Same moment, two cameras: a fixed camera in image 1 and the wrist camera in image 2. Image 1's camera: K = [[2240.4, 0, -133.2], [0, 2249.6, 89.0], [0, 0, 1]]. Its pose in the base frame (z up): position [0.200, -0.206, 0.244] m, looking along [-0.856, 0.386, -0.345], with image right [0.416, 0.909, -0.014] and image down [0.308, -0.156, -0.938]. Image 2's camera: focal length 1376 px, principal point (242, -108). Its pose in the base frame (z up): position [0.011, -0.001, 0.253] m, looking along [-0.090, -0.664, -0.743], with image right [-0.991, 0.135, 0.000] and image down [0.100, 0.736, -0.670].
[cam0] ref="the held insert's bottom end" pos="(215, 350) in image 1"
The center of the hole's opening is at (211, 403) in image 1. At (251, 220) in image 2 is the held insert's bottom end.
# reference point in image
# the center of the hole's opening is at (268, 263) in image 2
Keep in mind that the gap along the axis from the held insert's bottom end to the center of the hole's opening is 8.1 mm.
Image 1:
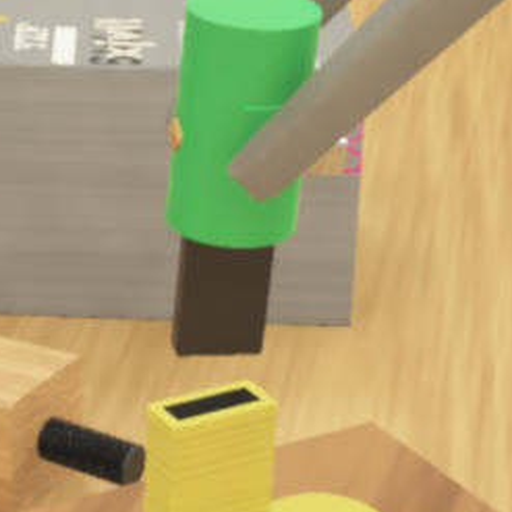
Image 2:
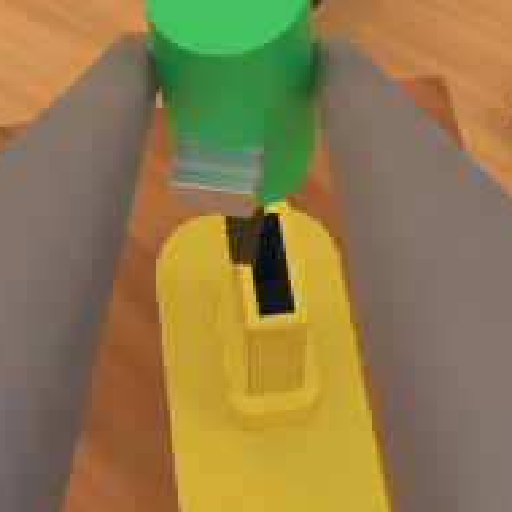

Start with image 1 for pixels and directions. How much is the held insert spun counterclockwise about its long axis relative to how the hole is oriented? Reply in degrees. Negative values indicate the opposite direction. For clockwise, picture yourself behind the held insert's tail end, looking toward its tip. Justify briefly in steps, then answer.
Across its tip, its midline runs from (174, 351) to (256, 349)
Matched to the hole, that would run from (179, 358) to (251, 343)
So it's rolled about 18° clockwise
So: -18
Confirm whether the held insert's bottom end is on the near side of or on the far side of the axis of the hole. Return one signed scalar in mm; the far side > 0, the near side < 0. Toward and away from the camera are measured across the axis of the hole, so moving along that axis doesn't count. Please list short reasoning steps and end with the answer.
Image 1: tip at (215, 350), hole at (211, 403)
Image 2: tip at (251, 220), hole at (268, 263)
Let g be the gap along the axis, d the offset away from image 1's camera, and s the offset to the right in image 1
s ≈ 0.2 mm
In image 1 it looks 6.2 mm out along the axis: 0.88 g + 0.47 d = 6.2
In image 2 it looks -1.9 mm across the axis (right is positive): 0.91 d - 0.41 s = -1.9
Solving: g = 8.1 mm, d = -2.0 mm
So: -2.0
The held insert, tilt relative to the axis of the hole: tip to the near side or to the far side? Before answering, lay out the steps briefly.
If it were straight, the held insert would be seen about 63° from end-on
It's seen about 62° from end-on
Its tail end leans 63 - 62 = 1° to the near side, so its tip points to the far side
So: Far side
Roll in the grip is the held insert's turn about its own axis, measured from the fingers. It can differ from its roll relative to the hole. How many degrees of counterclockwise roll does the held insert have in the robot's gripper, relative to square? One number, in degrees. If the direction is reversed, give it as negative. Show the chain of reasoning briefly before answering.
Across its tip, its midline runs from (174, 351) to (256, 349)
Square in the fingers, that would run from (177, 355) to (254, 346)
So it's rolled about 10° clockwise
So: -10
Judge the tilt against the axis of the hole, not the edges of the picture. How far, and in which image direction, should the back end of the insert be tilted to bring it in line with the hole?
3° to the left
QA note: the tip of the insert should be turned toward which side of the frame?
Right
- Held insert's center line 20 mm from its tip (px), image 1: (232, 196)
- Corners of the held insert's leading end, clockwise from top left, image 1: (172, 346), (254, 345), (259, 354), (177, 356)
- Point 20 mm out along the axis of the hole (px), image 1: (218, 250)
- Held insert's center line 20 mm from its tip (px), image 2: (241, 123)
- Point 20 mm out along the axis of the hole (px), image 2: (271, 167)
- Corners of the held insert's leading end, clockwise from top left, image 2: (249, 176), (270, 179), (254, 266), (232, 263)
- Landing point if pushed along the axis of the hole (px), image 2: (251, 256)
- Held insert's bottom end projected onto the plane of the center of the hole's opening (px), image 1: (213, 411)
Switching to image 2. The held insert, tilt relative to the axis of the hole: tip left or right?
Right
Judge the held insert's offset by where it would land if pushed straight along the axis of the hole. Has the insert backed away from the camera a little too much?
Yes
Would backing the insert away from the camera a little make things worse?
Yes
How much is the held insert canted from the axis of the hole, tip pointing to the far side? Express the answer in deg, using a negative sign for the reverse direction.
2
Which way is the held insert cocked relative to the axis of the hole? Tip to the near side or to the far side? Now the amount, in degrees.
2° to the far side
